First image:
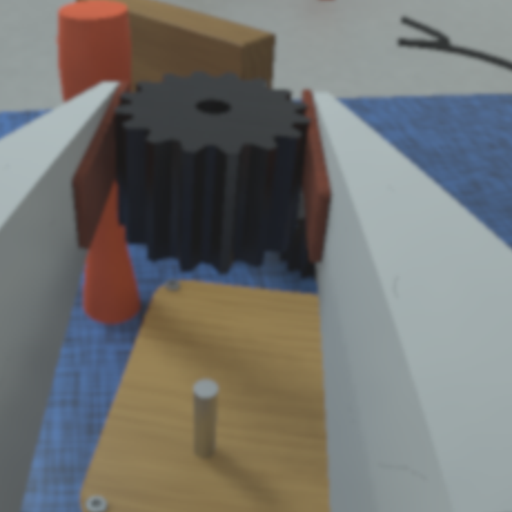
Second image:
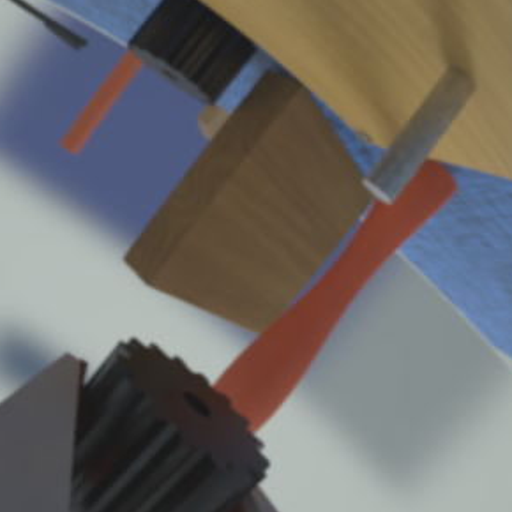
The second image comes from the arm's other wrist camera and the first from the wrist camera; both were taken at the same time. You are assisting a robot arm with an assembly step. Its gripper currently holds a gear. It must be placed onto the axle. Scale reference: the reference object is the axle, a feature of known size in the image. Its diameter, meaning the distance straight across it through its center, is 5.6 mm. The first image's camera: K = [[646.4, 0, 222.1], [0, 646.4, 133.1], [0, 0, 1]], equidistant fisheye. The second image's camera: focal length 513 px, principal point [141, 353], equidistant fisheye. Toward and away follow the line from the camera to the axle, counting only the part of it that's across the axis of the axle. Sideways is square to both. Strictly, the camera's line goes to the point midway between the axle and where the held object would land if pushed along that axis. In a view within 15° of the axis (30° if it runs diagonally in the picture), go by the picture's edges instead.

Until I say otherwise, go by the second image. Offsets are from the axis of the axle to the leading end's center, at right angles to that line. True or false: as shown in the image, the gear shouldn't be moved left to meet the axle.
True
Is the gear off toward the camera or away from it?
away
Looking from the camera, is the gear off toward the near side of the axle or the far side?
Far side
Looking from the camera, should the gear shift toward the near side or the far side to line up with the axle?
Near side
